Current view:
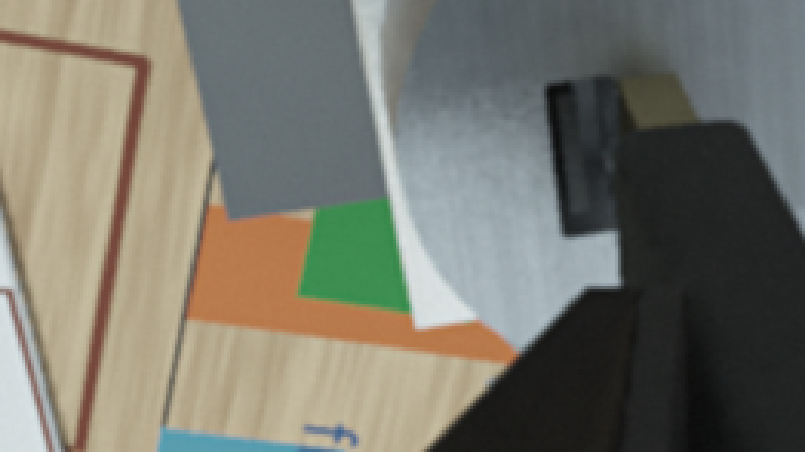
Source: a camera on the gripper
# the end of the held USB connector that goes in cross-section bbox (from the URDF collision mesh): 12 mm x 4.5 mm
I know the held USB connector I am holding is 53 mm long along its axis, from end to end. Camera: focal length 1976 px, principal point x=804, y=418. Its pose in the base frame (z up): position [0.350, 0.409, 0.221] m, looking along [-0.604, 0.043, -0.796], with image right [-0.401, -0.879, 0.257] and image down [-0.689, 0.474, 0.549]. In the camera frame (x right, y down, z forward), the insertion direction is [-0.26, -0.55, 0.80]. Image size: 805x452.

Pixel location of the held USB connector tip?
x=649, y=149
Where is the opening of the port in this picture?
x=587, y=158
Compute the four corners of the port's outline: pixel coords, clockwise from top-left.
x=542, y=83, x=614, y=73, x=630, y=228, x=561, y=239
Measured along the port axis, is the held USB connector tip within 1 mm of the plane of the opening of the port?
Yes
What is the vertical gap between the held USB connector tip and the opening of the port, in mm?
0.2
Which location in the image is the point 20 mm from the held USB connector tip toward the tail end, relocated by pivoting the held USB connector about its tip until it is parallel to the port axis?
x=709, y=284
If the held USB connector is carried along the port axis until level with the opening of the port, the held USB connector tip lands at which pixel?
x=649, y=148
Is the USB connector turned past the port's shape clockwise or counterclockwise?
clockwise
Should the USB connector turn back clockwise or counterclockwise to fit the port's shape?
counterclockwise
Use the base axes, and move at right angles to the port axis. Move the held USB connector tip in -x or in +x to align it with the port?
+x
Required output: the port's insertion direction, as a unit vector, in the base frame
[0.00, 0.00, -1.00]
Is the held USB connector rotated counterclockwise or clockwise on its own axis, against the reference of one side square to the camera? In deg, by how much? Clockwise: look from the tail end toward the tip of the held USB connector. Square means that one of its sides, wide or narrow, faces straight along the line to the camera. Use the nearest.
19° clockwise
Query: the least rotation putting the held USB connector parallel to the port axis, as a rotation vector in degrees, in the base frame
[0, 0, 0]
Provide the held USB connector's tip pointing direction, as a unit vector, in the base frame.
[0.00, 0.00, -1.00]
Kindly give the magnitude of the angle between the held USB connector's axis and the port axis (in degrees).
0
